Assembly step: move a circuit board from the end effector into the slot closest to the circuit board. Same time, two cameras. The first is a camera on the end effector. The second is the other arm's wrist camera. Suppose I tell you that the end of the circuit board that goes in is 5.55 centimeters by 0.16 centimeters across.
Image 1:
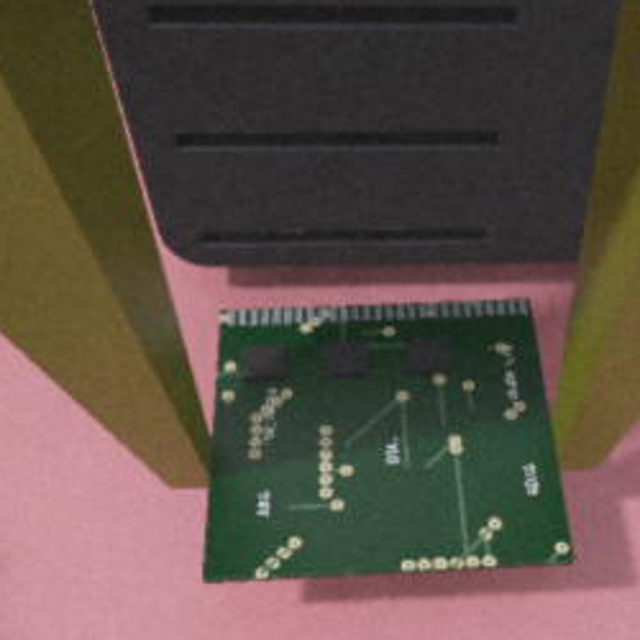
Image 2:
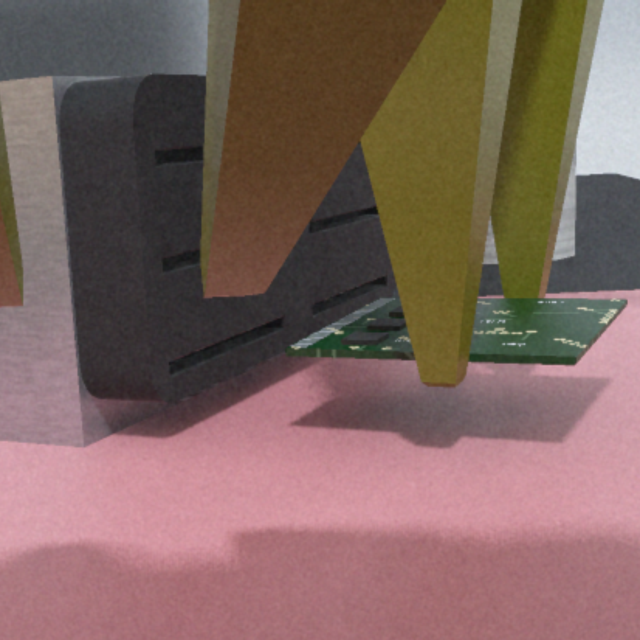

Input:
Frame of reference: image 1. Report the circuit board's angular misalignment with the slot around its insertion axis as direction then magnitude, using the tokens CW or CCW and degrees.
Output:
CCW 1.7

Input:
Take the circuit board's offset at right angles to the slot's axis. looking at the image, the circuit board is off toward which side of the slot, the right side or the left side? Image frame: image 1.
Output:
the right side

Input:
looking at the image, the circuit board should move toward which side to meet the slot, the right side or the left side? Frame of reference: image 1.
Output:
the left side

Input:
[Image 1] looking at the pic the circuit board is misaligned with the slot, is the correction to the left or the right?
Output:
to the left

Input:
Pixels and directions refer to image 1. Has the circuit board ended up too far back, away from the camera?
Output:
No
